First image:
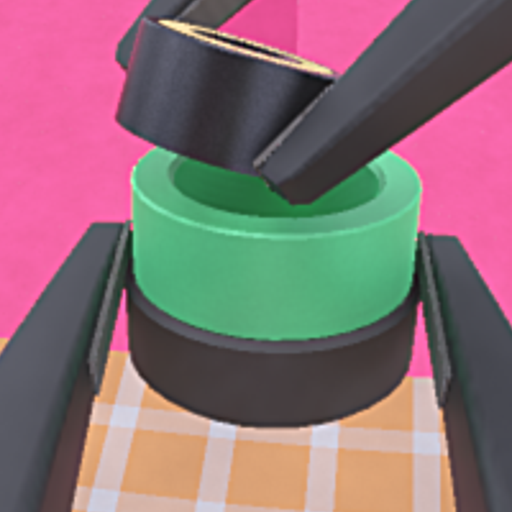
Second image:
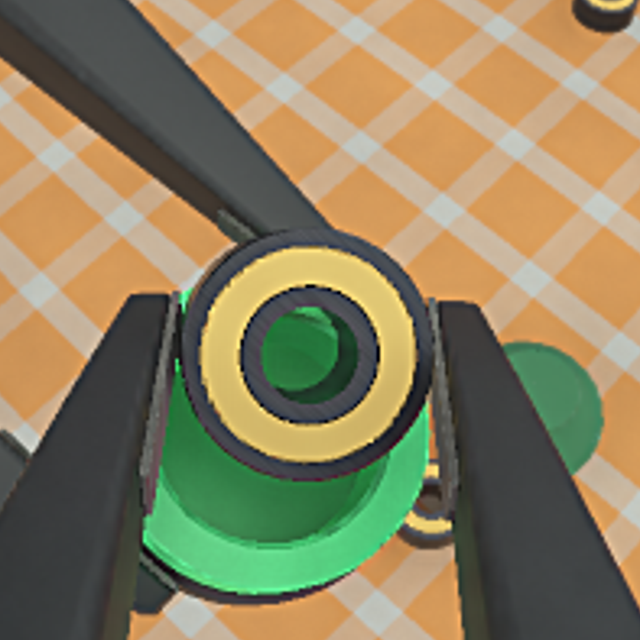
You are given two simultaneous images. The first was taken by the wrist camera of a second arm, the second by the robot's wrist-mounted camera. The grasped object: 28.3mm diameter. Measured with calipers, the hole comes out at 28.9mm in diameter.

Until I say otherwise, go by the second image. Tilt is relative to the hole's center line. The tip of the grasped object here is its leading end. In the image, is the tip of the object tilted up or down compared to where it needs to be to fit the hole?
up
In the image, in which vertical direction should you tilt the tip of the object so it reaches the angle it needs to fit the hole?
Down
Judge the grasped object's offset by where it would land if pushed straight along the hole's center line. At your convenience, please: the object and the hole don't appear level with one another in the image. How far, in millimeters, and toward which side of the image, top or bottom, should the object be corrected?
Toward the bottom, 9.2 mm
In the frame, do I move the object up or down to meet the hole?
down
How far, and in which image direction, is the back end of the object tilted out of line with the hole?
2° to the left
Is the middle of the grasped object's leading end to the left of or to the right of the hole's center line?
right
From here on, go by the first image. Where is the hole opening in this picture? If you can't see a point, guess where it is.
(277, 171)
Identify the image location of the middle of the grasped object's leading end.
(216, 144)
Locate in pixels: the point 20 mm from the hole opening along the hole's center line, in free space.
(282, 32)
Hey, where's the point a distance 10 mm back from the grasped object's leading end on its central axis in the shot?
(238, 73)
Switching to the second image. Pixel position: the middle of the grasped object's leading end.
(294, 345)
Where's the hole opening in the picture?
(271, 426)
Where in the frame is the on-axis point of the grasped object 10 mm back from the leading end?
(305, 352)
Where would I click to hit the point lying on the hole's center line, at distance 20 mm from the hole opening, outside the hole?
(298, 395)
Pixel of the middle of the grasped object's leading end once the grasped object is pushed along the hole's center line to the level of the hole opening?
(287, 356)
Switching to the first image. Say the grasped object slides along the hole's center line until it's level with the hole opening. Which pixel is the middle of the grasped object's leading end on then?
(216, 182)
